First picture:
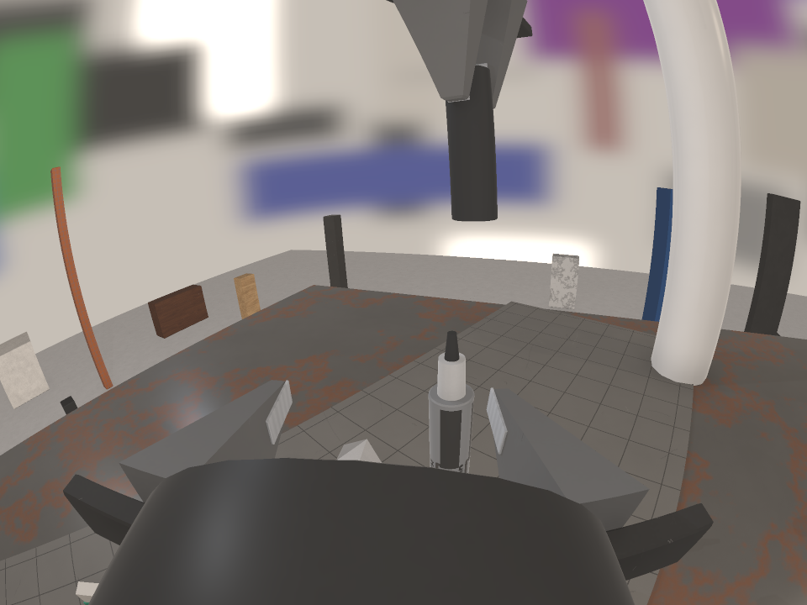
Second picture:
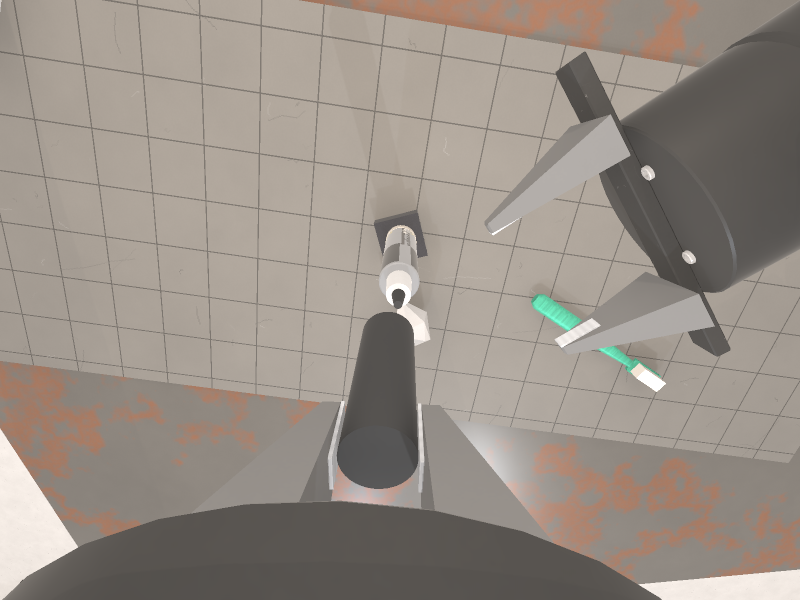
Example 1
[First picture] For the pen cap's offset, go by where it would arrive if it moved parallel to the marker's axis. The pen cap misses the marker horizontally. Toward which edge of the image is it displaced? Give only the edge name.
right
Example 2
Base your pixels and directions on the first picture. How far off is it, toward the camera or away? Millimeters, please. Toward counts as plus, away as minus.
+1.6 mm
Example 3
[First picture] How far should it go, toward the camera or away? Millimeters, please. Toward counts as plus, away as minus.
-1.6 mm
